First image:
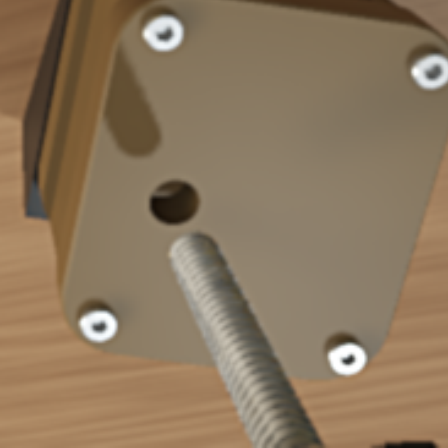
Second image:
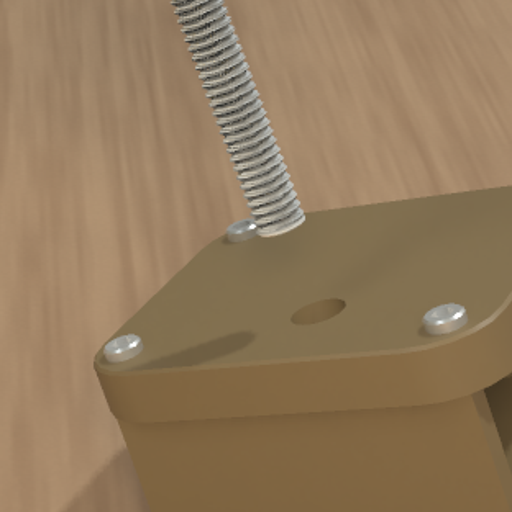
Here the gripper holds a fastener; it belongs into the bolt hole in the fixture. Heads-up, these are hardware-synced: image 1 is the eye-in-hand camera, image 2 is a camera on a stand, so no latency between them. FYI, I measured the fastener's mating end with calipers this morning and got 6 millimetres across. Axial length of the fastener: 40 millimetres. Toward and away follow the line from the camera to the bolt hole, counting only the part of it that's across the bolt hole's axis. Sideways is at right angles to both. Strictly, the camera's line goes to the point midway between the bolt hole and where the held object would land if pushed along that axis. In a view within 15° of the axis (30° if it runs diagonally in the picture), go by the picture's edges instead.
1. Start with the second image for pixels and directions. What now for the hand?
Swing the fastener's rear end 2.5 deg to the near side, pivoting on its leading end. Shift the fastener 0.7 mm right. Then push it straight in.
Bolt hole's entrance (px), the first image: [174, 202]
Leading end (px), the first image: [194, 252]
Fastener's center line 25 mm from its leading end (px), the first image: [270, 409]
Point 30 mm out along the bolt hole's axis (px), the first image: [244, 374]
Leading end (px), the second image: [282, 227]
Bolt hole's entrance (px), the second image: [318, 311]
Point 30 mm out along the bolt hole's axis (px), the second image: [236, 76]
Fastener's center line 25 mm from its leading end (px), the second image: [207, 28]
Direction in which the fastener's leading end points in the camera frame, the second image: [0.36, 0.92, 0.15]
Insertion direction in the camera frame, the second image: [0.34, 0.92, 0.20]
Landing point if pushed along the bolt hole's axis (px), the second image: [312, 313]
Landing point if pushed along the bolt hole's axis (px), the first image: [172, 198]
